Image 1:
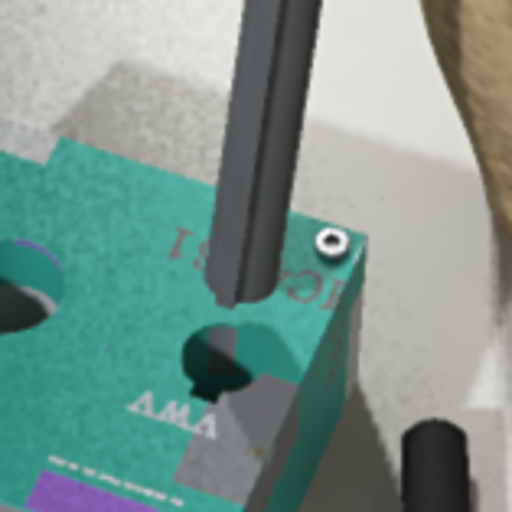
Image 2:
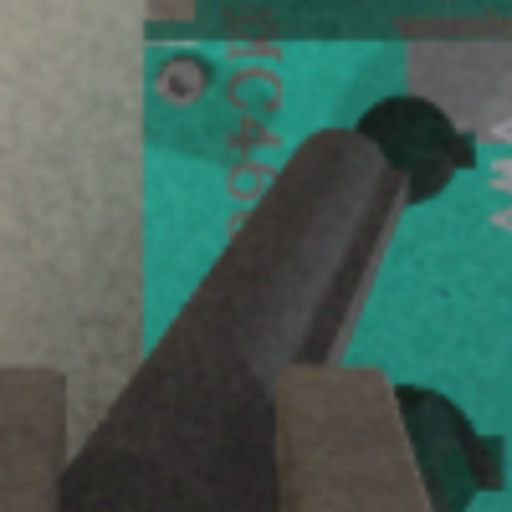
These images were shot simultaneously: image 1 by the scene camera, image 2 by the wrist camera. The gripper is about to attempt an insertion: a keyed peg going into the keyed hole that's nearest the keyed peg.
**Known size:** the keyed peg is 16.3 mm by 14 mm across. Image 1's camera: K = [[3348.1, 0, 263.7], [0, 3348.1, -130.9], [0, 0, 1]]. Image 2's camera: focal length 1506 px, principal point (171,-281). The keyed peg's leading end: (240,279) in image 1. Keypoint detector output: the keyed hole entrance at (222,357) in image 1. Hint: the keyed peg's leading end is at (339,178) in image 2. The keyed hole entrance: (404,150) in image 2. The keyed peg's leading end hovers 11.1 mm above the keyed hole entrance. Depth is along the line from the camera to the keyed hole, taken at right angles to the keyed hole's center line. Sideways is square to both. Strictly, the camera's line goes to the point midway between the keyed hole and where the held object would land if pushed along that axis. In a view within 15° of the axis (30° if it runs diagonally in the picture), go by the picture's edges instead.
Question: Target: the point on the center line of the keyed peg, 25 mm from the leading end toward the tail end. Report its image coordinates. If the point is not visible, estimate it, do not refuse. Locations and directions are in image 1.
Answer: (256,173)

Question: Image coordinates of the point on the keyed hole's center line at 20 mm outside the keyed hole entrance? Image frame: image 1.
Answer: (223,294)

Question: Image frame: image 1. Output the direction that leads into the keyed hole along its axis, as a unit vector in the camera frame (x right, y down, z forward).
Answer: [-0.02, 0.69, 0.73]

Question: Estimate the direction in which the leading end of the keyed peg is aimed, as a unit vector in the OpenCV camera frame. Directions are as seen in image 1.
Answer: [-0.12, 0.84, 0.53]

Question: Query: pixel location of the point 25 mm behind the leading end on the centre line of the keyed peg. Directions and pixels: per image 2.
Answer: (304,239)

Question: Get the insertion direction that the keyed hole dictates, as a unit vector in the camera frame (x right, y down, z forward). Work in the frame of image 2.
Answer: [0.00, 0.00, 1.00]

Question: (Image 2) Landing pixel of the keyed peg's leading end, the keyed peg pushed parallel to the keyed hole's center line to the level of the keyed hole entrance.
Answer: (330,155)

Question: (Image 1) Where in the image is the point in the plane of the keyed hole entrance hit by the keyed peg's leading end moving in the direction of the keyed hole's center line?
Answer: (239,314)

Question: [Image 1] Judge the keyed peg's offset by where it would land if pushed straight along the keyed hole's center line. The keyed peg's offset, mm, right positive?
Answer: 3.1 mm

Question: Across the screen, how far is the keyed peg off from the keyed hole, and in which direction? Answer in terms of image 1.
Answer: 3.1 mm to the right

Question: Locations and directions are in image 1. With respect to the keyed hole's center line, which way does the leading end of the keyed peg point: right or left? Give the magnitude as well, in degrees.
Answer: left, 6 deg

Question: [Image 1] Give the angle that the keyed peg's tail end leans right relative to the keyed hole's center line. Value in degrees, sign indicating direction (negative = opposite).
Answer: 6

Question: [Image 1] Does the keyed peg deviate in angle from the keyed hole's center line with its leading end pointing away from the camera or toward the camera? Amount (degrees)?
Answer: toward, 15 deg

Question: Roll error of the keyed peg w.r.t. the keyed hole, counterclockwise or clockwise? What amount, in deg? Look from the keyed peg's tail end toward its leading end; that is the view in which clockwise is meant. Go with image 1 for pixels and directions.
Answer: 0 deg

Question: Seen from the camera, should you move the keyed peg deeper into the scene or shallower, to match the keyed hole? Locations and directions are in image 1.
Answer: Shallower

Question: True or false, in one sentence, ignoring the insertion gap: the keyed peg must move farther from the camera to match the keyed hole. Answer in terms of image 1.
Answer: False, it must not move farther from the camera.
